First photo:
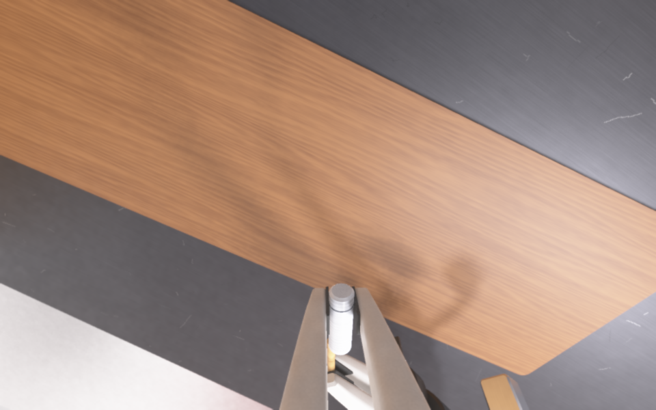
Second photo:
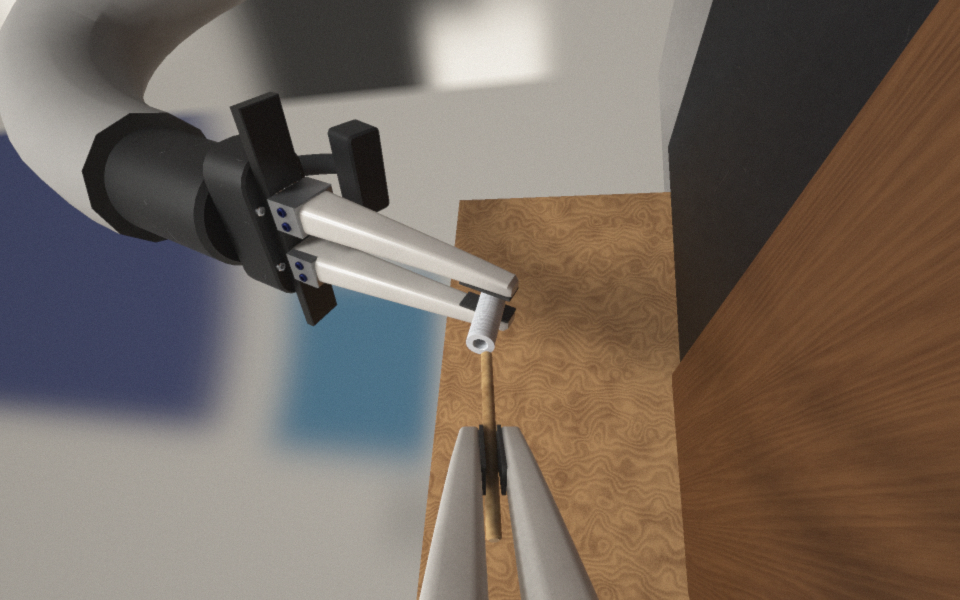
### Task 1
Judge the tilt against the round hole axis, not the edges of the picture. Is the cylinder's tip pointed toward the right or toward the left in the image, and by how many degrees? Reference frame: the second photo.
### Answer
Toward the left, 13°
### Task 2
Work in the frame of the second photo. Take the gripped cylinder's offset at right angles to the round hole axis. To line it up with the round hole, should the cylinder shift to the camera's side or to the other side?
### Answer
the camera's side
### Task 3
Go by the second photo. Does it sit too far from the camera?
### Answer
Yes.
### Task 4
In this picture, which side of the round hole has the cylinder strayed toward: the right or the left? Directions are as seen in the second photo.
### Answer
It has strayed toward the right.
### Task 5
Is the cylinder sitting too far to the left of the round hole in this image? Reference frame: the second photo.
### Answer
No
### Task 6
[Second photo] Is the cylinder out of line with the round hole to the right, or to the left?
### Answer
right
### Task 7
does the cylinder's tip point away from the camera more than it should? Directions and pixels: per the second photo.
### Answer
yes
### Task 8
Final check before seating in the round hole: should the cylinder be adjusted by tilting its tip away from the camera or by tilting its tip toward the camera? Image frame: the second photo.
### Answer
It should be adjusted by tilting its tip 2° toward the camera.
